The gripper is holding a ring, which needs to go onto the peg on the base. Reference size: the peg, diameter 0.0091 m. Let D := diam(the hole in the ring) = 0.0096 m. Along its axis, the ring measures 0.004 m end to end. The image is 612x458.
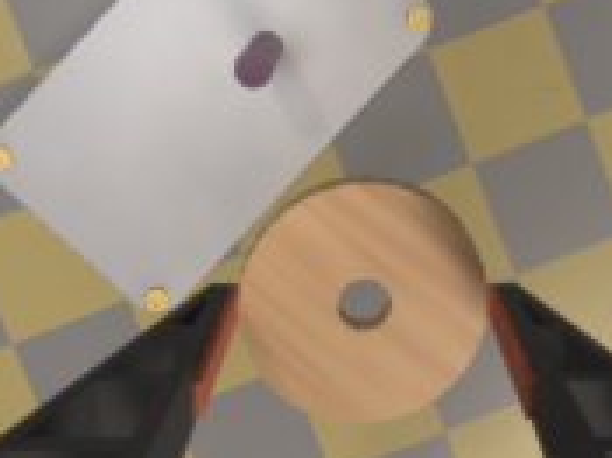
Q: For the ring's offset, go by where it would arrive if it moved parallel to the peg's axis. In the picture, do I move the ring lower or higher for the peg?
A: Move it higher in the picture.
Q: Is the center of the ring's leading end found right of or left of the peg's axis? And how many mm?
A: 24 mm right
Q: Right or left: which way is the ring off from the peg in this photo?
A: It's off to the right.
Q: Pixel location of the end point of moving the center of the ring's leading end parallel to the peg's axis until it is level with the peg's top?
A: [356, 215]
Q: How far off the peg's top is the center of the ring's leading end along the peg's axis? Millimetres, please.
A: Hard to tell from nearly end-on: roughly 27 to 49 mm. A side view would help.
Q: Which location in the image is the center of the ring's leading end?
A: [362, 293]
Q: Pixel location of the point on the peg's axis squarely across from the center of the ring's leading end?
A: [230, 107]
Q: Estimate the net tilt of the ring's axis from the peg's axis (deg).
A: 5
